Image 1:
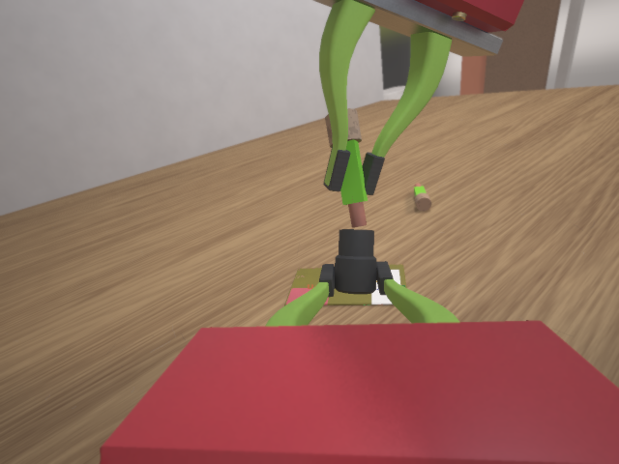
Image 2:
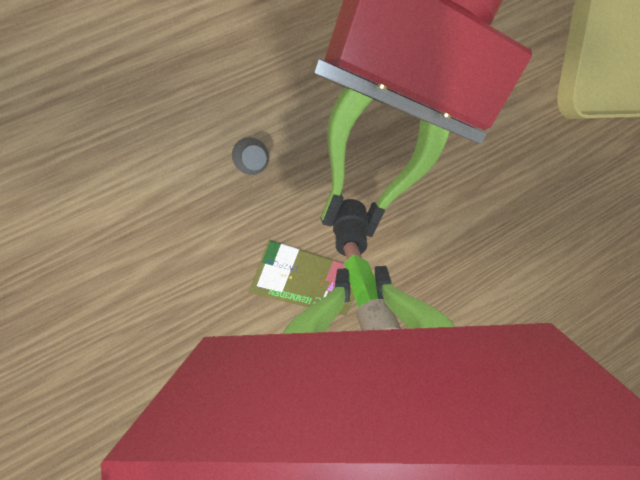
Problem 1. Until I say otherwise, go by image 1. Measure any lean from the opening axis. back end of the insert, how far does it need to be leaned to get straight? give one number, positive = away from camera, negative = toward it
+7°

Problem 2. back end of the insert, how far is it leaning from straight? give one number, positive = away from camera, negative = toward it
-7°

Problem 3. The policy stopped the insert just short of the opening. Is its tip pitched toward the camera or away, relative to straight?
Its tip is pitched away from the camera.

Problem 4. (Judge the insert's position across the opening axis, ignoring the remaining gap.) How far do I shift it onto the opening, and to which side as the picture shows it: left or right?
1.2 mm to the left

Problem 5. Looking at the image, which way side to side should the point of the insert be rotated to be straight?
Left

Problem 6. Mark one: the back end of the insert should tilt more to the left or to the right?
right
